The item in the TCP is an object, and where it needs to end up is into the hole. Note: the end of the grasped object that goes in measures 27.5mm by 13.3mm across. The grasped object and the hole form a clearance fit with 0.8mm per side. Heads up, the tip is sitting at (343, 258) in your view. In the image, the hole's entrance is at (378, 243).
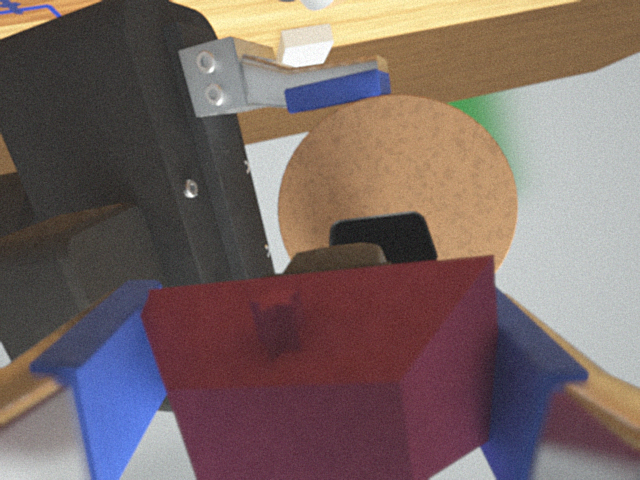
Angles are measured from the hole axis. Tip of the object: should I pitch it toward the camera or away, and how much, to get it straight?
Toward, 2°

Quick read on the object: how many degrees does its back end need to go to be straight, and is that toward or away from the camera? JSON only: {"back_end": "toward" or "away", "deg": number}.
{"back_end": "away", "deg": 2}

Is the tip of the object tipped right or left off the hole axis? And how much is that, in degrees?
1 deg left

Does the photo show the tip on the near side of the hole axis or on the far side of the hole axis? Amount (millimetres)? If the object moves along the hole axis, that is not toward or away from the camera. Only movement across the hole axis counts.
6.4 mm to the far side

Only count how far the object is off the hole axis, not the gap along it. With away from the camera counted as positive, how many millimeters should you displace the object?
-6.4 mm

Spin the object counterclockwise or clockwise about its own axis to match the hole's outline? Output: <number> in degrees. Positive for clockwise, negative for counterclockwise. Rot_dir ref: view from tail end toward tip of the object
0
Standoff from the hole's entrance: 1.8 mm
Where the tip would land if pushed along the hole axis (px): (344, 256)
